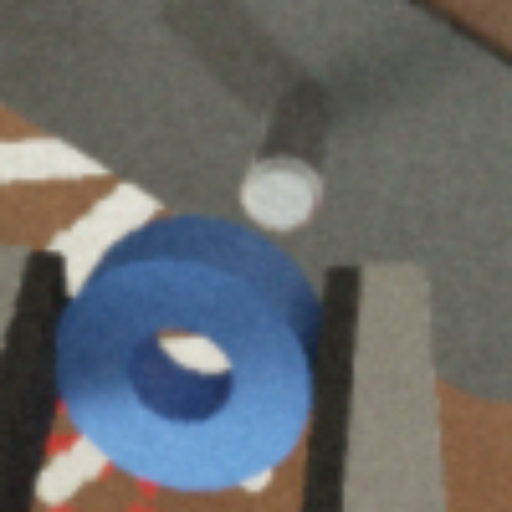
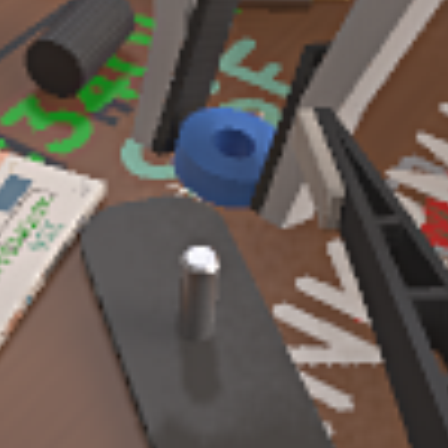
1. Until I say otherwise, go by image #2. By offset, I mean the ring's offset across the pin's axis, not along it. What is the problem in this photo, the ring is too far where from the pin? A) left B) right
B
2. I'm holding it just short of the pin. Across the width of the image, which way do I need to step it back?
To the left.
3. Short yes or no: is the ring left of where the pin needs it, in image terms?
No
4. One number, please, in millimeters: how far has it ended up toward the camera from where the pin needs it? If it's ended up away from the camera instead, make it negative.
+1.5 mm
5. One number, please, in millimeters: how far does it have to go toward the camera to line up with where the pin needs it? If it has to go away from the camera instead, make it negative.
-1.5 mm
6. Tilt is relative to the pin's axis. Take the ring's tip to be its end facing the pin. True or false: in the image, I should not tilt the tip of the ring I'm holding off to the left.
True
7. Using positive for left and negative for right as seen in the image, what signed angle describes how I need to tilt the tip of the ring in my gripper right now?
-9°
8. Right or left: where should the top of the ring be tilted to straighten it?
left
